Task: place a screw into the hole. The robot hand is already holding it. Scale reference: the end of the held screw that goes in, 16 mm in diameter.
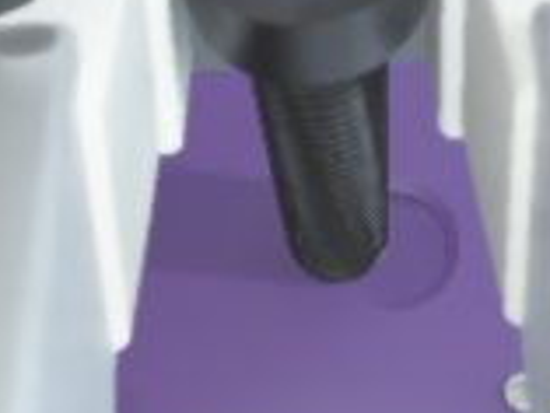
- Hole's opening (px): [392, 242]
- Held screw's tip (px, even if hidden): [338, 234]
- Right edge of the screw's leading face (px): [385, 236]
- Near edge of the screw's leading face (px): [334, 281]
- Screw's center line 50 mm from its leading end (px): [322, 96]
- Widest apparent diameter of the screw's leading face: 95 px
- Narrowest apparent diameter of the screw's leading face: 91 px
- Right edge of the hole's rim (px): [446, 246]
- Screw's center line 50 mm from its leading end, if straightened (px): [339, 101]
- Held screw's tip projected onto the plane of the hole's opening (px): [338, 237]

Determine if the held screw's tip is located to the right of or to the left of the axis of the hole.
Left

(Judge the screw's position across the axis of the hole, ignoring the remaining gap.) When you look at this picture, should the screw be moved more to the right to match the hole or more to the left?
right

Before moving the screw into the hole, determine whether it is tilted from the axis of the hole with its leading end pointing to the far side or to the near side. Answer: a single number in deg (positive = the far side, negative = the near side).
0

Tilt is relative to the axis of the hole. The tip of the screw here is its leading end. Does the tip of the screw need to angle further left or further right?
Further left

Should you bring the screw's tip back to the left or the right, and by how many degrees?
The left, 2°

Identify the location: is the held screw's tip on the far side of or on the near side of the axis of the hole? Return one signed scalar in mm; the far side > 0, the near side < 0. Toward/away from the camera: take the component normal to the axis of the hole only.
0.1
